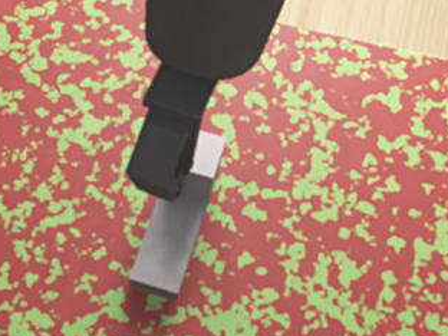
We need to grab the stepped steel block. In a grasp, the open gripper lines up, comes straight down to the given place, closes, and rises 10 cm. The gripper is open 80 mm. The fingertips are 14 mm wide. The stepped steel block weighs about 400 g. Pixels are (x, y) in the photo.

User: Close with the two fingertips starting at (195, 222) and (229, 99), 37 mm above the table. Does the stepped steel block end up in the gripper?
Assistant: Yes.
